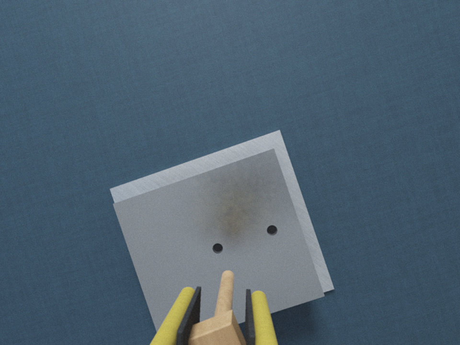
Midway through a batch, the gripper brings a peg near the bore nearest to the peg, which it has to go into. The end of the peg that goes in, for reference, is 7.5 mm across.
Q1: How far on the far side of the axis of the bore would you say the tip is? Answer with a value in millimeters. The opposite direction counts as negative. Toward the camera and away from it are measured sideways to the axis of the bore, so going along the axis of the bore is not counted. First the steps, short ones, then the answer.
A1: Tip at (228, 276), bore at (217, 248)
Gap along the axis ≈ 40.4 mm
Pushed straight in, it lands at (230, 254)
Its miss has a component of 3.8 px further from the camera
Scale that way ≈ 1.34 px/mm
Offset = 3.8 / 1.34 = 2.8 mm
Answer: 2.8
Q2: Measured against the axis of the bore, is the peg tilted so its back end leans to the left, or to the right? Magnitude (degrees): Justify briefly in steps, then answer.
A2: Tip at (228, 276)
50 mm back along its center line: (221, 325)
If it were straight, that would be at (222, 325)
The difference has a component of 0.9 px to the left
At about 2.47 px/mm, that's 0.9 / 2.47 = 0.4 mm
Its back end leans asin(0.4 / 50) = 0° that way
Answer: 0°
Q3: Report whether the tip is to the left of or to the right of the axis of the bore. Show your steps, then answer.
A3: Tip at (228, 276), bore at (217, 248)
Gap along the axis ≈ 40.4 mm
Pushed straight in, it lands at (230, 254)
Its miss has a component of 13.7 px to the right
Scale that way ≈ 1.35 px/mm
Offset = 13.7 / 1.35 = 10.1 mm
Answer: Right
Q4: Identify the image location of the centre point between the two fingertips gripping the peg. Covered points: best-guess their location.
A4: (222, 312)
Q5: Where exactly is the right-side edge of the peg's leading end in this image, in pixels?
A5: (234, 277)
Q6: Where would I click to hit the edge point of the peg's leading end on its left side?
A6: (221, 275)
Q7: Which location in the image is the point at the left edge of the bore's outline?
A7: (212, 247)
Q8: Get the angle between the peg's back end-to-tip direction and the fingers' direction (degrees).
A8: 5°
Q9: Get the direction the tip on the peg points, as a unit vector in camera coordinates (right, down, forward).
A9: [0.04, -0.01, 1.00]
